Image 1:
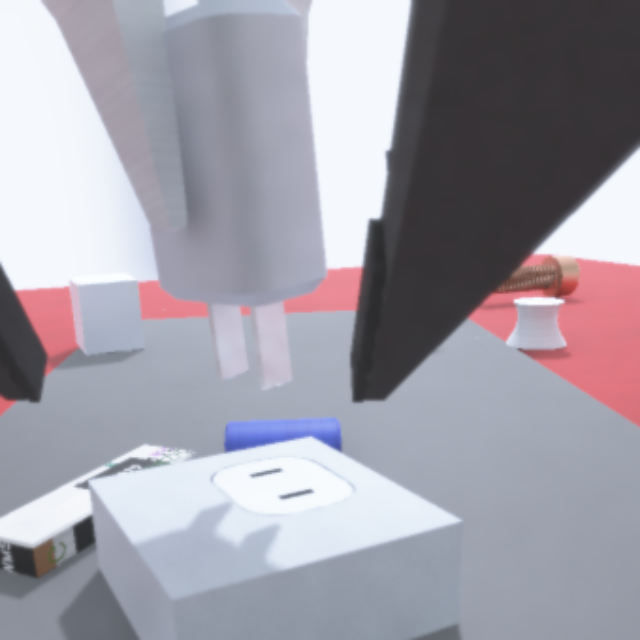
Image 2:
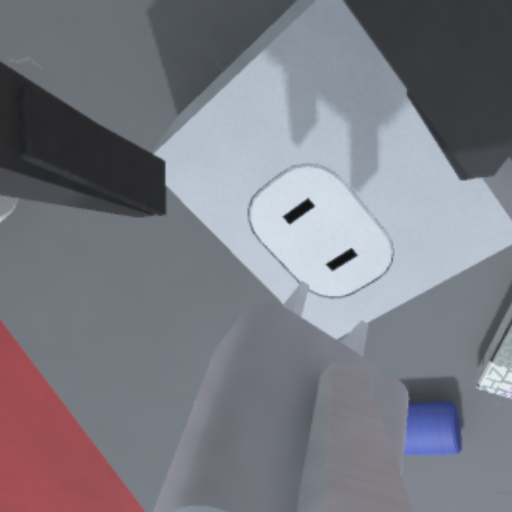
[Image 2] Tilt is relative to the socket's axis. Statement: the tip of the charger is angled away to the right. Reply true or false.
false
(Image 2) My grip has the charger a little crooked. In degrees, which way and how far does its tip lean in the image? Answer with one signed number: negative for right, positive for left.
2.9°
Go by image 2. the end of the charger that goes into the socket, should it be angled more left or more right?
right
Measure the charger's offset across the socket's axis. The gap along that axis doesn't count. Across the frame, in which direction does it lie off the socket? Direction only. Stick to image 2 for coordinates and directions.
right
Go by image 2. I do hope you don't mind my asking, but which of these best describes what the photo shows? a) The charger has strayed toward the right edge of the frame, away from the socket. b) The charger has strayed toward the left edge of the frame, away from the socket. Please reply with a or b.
a
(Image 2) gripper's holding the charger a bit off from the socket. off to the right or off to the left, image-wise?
to the right
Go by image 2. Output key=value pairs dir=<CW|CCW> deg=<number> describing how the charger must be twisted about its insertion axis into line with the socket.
dir=CW deg=14.8
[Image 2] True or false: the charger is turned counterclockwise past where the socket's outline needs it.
True
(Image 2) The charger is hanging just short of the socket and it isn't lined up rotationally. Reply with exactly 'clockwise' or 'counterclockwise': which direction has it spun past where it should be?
counterclockwise
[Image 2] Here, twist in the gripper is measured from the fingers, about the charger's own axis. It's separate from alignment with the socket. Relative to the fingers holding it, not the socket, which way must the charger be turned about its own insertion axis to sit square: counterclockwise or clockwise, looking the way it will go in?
Counterclockwise
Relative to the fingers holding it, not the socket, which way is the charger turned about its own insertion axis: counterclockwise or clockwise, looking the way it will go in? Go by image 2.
Clockwise
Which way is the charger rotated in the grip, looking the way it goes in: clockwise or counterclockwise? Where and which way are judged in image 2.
clockwise
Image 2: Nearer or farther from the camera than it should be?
farther
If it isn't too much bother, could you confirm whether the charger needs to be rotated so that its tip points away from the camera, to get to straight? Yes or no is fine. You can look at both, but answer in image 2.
No
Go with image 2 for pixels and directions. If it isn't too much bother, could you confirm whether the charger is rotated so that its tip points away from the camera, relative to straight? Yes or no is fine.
Yes
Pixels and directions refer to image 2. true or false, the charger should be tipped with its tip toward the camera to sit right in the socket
true
